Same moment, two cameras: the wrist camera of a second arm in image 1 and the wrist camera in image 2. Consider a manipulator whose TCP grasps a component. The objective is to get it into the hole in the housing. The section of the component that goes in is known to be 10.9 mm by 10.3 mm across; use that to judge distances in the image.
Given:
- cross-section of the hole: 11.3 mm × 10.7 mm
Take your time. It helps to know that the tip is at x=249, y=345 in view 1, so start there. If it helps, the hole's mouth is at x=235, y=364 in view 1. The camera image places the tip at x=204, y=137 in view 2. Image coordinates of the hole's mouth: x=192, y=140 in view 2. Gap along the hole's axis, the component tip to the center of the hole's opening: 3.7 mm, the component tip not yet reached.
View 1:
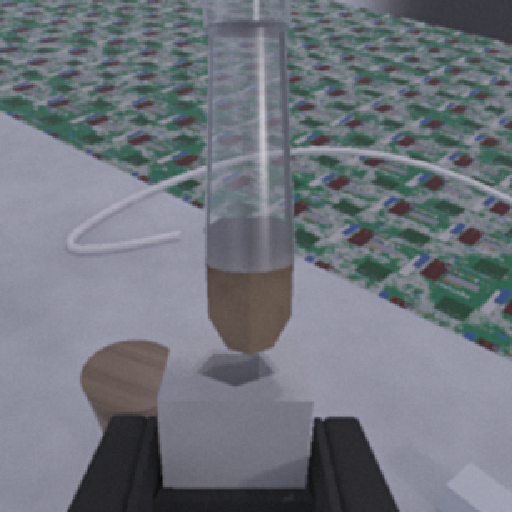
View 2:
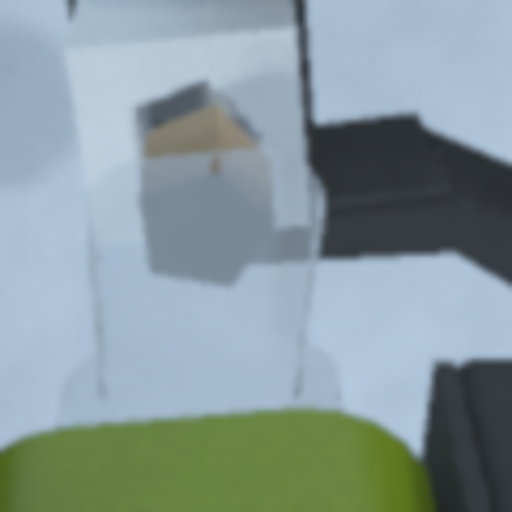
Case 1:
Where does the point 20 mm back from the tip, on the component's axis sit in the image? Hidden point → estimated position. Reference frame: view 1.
x=248, y=191
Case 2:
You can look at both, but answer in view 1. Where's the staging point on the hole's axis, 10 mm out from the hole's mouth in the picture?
x=236, y=298
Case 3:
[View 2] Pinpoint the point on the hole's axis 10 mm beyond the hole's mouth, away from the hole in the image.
x=189, y=191
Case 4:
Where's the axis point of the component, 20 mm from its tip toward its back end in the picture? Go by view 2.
x=202, y=258
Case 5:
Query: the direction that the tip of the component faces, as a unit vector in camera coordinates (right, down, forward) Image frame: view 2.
[0.00, -0.56, 0.83]
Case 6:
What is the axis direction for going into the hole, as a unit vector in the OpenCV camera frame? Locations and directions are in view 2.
[0.01, -0.53, 0.85]
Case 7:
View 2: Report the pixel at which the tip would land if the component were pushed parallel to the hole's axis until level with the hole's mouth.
x=204, y=120
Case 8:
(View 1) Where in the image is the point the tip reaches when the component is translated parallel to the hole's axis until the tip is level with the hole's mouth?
x=249, y=369
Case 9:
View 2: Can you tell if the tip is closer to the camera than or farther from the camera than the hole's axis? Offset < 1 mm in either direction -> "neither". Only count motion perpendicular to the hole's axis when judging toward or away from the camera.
Closer
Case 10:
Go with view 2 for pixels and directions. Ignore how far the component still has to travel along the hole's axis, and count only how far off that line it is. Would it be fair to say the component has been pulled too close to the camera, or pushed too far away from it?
pulled
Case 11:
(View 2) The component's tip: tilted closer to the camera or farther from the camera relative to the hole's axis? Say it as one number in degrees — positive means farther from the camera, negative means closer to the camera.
-2
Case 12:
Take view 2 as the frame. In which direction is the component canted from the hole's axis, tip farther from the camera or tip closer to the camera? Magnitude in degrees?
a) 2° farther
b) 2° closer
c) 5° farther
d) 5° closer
b
